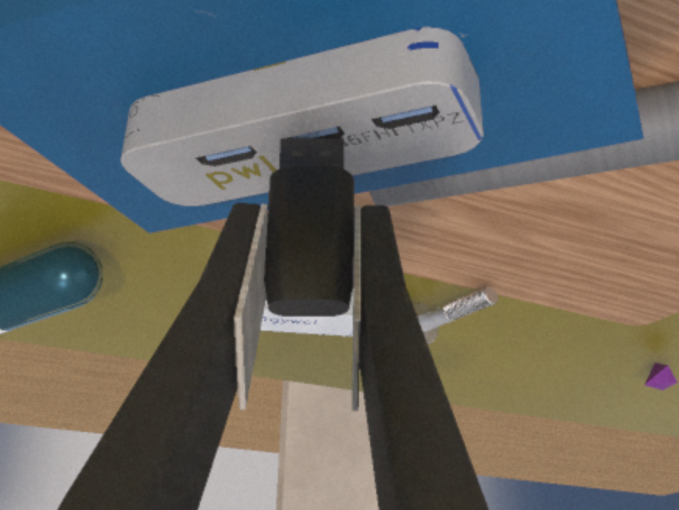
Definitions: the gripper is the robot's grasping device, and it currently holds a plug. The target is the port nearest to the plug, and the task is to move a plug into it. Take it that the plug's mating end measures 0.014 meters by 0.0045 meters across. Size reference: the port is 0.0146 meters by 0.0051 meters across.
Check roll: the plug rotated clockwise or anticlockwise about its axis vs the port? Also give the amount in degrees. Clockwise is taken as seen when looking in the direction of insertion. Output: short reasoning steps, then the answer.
Across its leading end, its midline runs from [281, 143] to [344, 143]
Matched to the port, that would run from [284, 150] to [341, 136]
So it's rolled about 23° clockwise
Answer: Clockwise, 23°
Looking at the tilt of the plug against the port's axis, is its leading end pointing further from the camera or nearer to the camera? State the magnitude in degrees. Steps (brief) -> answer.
Leading end at [312, 143]
30 mm back along its center line: [309, 264]
If it were straight, that would be at [307, 266]
The difference has a component of 1.9 px nearer to the camera
At about 2.01 px/mm, that's 1.9 / 2.01 = 0.9 mm
Its tail end leans asin(0.9 / 30) = 2° that way, so its leading end points further from the camera
Answer: Further, 2°
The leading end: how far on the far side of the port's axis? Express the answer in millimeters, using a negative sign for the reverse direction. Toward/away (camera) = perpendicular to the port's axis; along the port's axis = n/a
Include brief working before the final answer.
Leading end at [312, 143], port at [314, 138]
Gap along the axis ≈ 1.2 mm
Pushed straight in, it lands at [312, 138]
Its miss has a component of 0.3 px further from the camera
Scale that way ≈ 2.43 px/mm
Offset = 0.3 / 2.43 = 0.1 mm
Answer: 0.1
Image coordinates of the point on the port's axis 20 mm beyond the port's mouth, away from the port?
[310, 218]
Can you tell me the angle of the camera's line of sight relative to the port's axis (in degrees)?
57°
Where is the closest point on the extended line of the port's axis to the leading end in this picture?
[313, 143]
